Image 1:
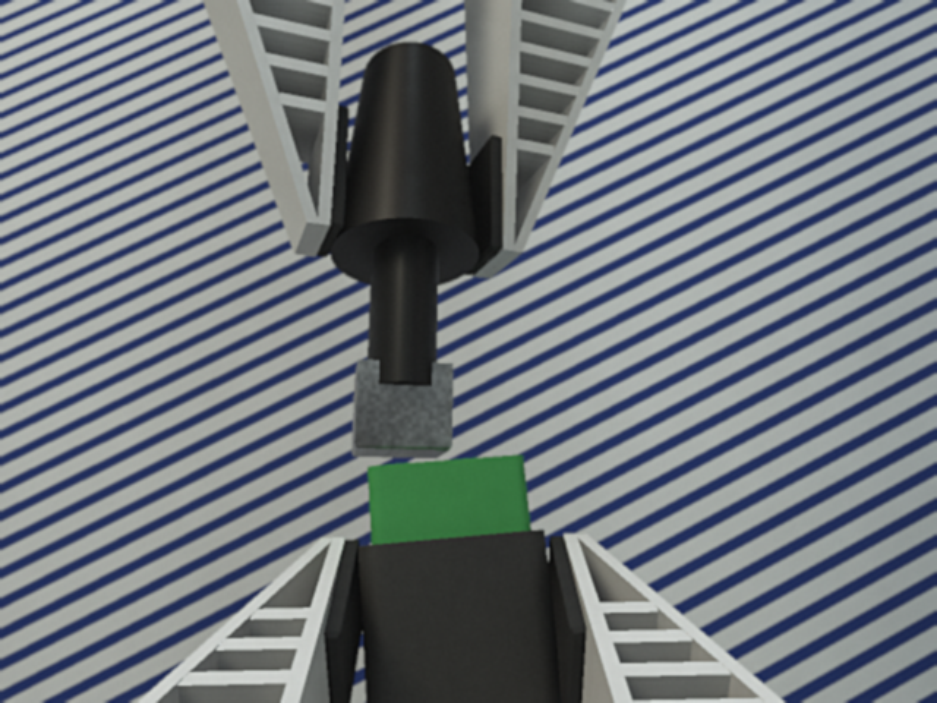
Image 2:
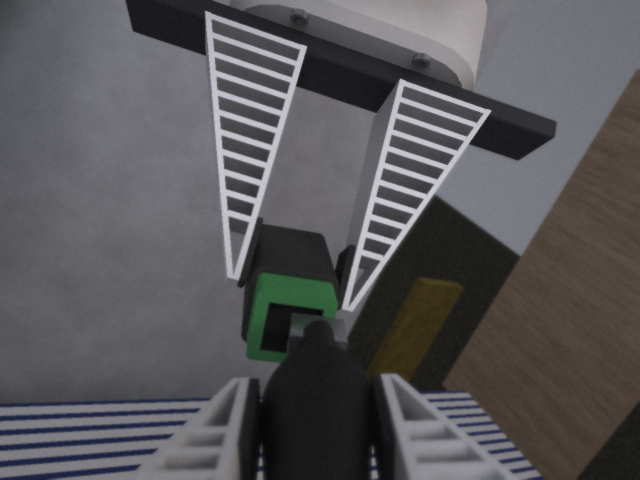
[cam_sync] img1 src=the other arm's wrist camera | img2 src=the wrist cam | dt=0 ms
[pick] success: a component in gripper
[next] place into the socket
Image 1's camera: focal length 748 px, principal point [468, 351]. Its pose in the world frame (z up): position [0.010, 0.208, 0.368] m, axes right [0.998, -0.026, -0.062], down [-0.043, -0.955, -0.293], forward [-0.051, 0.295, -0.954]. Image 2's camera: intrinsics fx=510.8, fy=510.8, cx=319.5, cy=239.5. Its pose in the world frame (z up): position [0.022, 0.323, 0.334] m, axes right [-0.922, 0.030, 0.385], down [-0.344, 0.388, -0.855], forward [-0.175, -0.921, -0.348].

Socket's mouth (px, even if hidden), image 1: [440, 468]
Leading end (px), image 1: [399, 453]
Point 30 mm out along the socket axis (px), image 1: [423, 251]
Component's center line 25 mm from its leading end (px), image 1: [404, 268]
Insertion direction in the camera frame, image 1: [0.09, 0.96, -0.25]
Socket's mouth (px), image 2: [291, 330]
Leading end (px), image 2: [314, 337]
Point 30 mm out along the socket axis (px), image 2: [300, 420]
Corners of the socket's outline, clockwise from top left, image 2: [269, 303], [323, 310], [312, 355], [260, 349]
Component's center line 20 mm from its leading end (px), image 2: [315, 390]
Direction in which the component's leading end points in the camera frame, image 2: [-0.02, -0.32, 0.95]
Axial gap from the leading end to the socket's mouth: 2.3 mm
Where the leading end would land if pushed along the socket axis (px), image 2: [313, 332]
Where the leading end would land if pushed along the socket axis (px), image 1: [400, 471]
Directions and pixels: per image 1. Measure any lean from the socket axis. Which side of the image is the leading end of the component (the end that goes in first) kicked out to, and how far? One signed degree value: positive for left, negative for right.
5°
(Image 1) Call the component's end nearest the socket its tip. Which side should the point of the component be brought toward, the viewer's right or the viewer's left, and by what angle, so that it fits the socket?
The viewer's right, 5°
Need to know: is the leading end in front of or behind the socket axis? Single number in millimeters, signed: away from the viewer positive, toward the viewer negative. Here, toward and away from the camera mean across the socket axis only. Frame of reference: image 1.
-0.5
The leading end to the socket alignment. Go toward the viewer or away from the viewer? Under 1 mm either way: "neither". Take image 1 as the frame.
neither
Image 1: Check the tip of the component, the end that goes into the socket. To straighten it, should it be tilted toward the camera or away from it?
Toward the camera
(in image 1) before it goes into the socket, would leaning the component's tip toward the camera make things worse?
no
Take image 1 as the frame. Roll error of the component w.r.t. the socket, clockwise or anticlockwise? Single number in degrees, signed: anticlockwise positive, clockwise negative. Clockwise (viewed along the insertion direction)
3
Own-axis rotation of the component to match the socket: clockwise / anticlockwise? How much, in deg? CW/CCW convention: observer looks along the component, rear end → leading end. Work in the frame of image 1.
3 degrees clockwise
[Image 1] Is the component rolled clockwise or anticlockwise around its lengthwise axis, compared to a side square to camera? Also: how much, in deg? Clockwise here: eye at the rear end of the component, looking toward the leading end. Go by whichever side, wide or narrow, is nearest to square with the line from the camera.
5 degrees anticlockwise
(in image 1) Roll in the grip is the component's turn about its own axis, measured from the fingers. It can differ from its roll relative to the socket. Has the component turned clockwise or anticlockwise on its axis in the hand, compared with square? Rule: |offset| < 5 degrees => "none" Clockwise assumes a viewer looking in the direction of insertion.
Clockwise
